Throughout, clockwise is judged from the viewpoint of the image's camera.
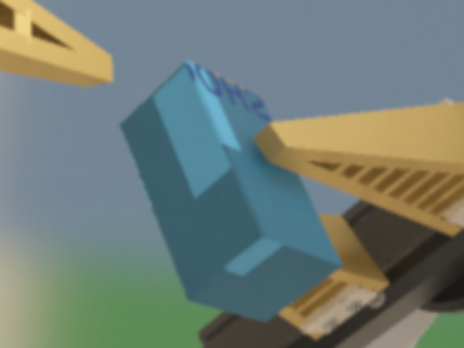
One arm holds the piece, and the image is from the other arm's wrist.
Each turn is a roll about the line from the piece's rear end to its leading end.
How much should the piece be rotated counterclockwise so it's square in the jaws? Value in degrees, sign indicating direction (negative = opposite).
5
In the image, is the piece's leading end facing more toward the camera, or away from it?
toward
